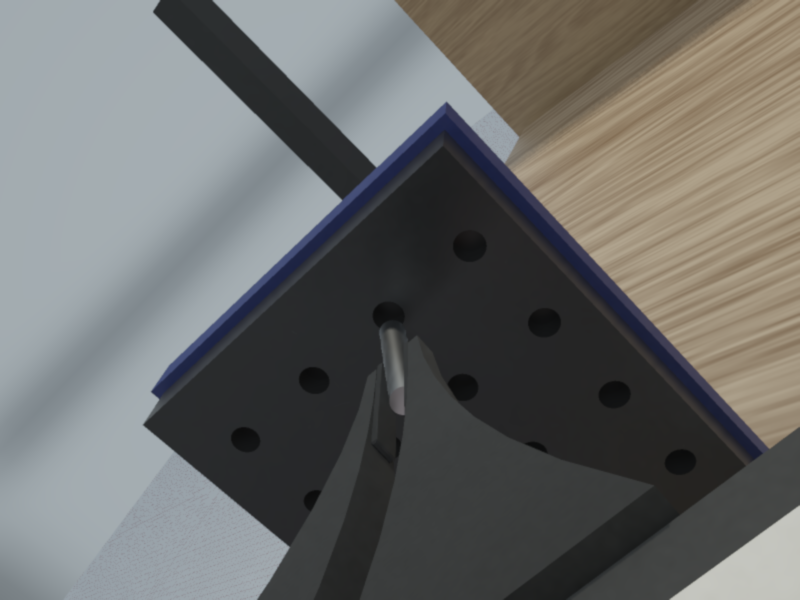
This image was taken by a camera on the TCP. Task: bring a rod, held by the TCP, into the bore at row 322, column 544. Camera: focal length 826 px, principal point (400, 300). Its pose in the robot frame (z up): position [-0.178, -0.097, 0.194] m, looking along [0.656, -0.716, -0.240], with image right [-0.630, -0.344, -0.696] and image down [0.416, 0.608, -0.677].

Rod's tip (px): (392, 332)
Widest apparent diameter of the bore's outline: 33 px
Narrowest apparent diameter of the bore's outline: 29 px
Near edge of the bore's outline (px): (544, 307)
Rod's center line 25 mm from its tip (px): (402, 388)
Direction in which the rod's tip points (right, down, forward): [-0.07, -0.32, 0.95]
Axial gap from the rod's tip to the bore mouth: 4 mm
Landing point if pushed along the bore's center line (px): (394, 322)
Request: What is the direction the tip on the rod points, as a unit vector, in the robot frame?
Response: [0.53, -0.84, 0.04]
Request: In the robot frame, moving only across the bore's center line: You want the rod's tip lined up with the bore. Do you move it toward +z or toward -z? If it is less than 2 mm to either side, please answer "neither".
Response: -z
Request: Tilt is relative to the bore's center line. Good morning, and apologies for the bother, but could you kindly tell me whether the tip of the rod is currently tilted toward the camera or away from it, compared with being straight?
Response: Away
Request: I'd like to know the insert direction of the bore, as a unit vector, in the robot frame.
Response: [0.39, -0.92, 0.00]
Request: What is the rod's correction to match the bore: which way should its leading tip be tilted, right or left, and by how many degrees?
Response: Right, 9 degrees
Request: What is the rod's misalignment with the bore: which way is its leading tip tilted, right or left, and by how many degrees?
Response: Left, 9 degrees
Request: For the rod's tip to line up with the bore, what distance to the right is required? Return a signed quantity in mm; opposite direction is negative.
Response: 29
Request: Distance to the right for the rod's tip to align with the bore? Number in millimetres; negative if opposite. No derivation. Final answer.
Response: 29
